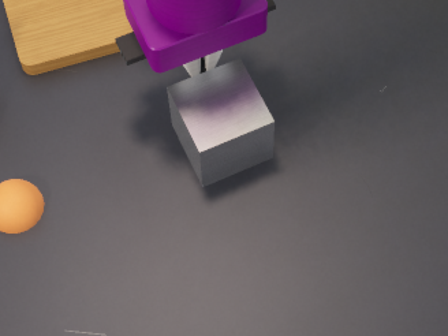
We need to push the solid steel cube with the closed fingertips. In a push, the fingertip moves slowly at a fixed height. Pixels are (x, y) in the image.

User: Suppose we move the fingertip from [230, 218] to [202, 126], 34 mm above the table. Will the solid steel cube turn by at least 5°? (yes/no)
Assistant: yes

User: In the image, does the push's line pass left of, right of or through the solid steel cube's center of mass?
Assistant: Left of it

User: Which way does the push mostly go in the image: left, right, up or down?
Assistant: up
